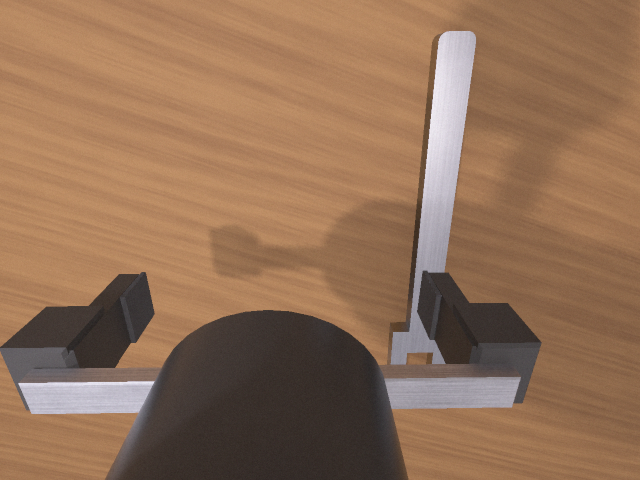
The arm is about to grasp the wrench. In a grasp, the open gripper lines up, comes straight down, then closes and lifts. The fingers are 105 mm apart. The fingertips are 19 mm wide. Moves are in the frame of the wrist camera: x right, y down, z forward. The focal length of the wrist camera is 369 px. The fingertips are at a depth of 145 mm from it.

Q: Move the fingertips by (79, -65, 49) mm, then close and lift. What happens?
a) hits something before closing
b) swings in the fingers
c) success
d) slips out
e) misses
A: c
